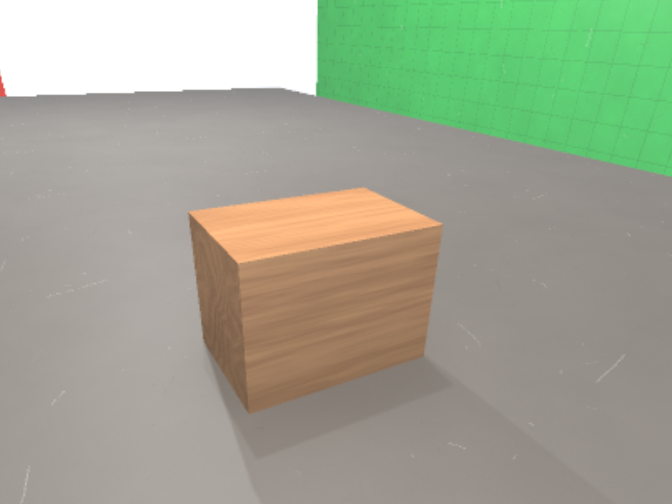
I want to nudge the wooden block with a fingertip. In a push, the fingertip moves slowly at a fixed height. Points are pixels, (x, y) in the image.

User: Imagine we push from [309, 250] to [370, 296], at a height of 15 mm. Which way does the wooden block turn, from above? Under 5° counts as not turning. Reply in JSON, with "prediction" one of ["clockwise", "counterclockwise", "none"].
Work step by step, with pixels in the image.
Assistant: In the image, it goes mostly right.
The center of mass is at [312, 288]. Projected to the push's height, it's at [312, 315].
The push's line passes above the center of mass.
Pushing right, above the center of mass, turns it clockwise.
Answer: {"prediction": "clockwise"}
